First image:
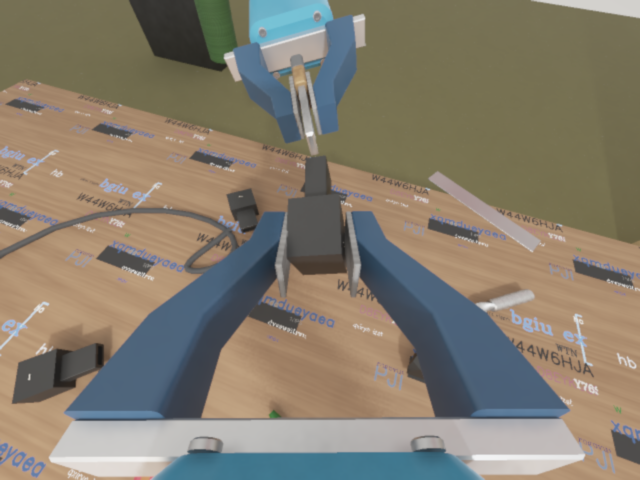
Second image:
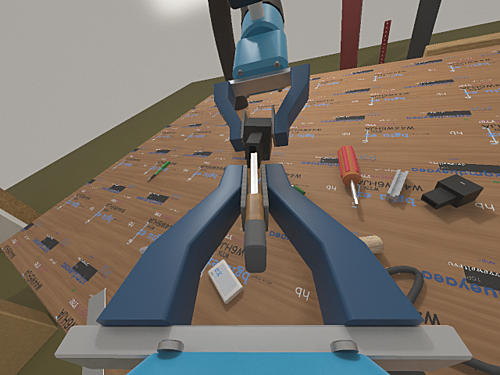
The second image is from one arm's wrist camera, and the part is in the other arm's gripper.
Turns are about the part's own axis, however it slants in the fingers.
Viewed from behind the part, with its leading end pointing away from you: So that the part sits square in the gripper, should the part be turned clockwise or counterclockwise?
Clockwise

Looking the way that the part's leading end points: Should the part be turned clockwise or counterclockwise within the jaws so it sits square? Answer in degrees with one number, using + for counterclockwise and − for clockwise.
-10

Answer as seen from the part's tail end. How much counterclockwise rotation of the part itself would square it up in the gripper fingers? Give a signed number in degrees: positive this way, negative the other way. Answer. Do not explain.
-10
